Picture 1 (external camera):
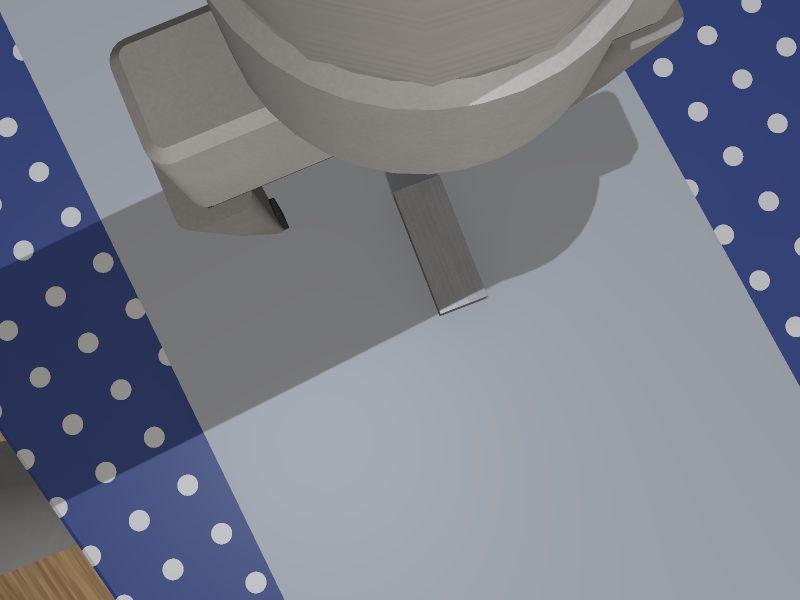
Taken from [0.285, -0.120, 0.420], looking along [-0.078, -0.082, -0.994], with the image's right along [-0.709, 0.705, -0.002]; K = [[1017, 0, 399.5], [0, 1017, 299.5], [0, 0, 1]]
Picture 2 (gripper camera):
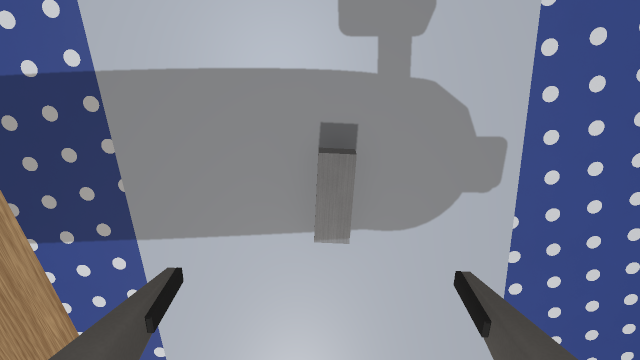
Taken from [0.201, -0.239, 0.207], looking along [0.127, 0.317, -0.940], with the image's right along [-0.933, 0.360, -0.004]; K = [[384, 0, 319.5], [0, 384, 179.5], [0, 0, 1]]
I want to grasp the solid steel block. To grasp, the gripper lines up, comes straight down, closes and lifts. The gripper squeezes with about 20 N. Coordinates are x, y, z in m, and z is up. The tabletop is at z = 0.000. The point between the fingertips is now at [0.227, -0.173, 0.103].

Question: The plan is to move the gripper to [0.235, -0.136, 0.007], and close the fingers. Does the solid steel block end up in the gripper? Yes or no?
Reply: Yes

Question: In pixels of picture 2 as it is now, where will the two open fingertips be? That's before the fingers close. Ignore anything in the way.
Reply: [257, 235] and [405, 237]

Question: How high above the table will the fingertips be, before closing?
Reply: 0.007 m

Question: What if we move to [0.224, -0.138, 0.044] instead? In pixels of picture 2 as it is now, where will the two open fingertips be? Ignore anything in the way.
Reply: [265, 260] and [441, 263]

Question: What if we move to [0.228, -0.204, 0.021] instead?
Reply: [208, 130] and [383, 132]

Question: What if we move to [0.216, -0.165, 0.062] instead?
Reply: [249, 225] and [453, 228]

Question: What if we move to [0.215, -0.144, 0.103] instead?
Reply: [257, 332] and [511, 335]

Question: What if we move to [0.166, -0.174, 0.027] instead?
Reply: [348, 144] and [527, 146]

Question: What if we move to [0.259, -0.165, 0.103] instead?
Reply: [111, 323] and [368, 326]
